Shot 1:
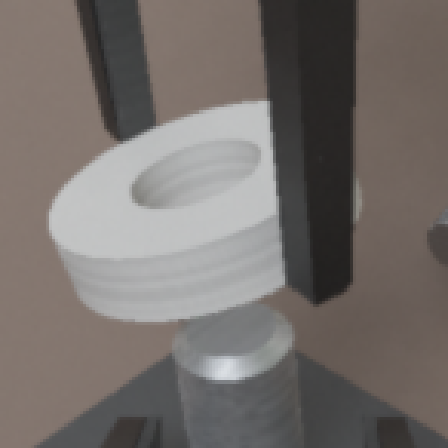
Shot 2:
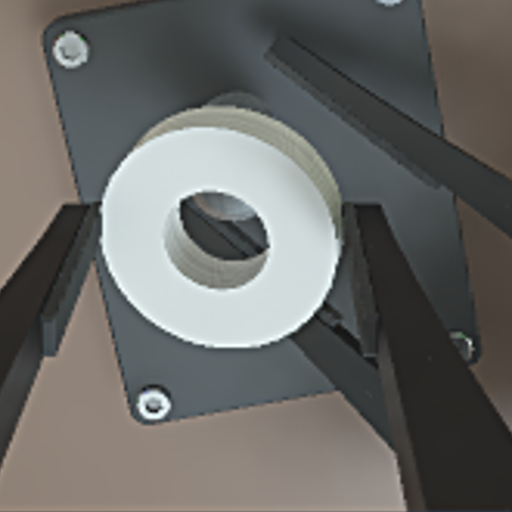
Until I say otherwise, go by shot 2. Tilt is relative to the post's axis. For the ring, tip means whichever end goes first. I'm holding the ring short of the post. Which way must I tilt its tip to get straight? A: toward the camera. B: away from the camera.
B
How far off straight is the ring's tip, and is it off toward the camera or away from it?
7°, toward the camera
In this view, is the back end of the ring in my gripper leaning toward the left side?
Yes
